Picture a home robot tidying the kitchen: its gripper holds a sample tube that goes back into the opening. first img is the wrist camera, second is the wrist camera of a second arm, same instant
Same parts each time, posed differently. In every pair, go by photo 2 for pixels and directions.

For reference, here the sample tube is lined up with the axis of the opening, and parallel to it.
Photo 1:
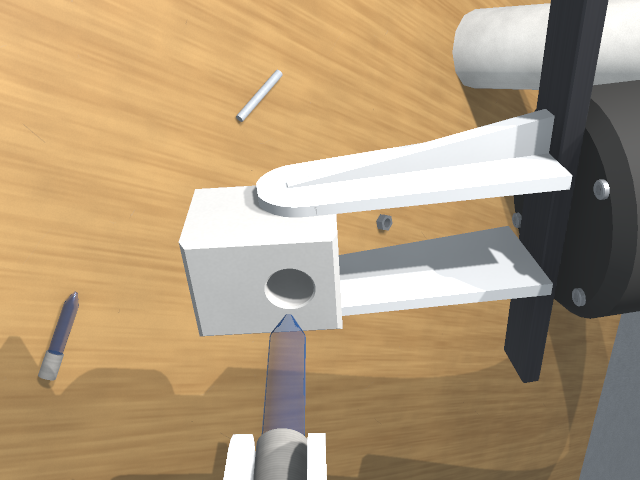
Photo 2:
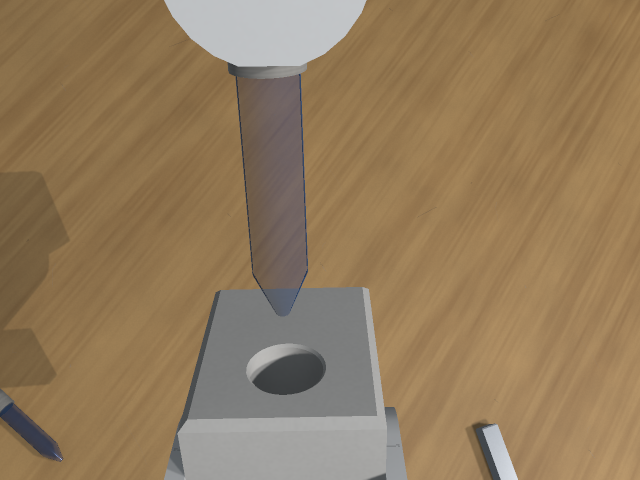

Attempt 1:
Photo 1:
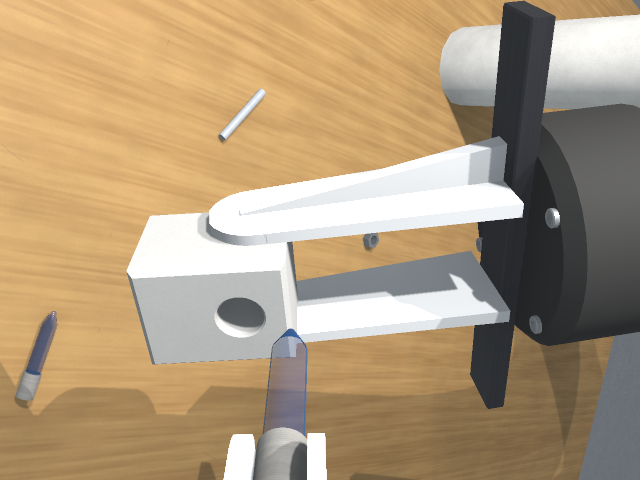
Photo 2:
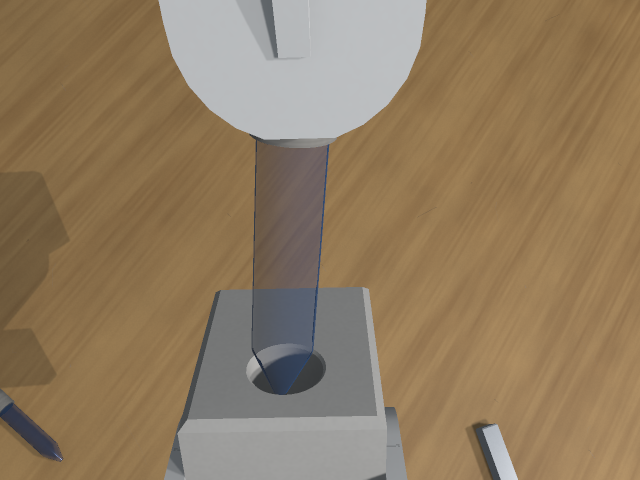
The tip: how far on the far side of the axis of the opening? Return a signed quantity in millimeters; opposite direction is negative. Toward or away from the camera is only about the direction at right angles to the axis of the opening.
-13

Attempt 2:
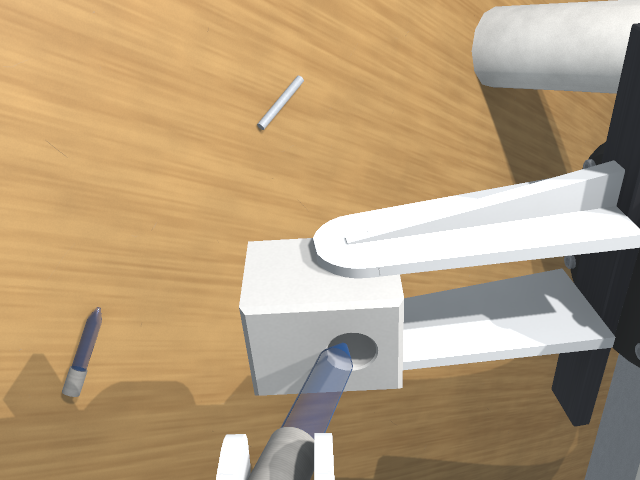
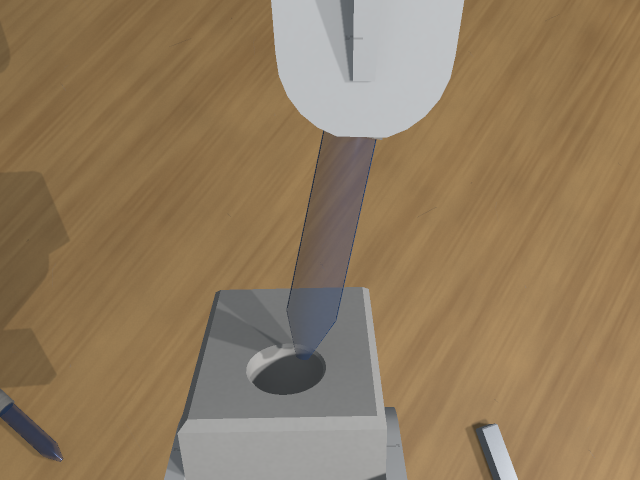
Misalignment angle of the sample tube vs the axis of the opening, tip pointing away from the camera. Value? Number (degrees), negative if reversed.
-16
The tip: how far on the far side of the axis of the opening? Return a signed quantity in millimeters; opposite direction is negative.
2
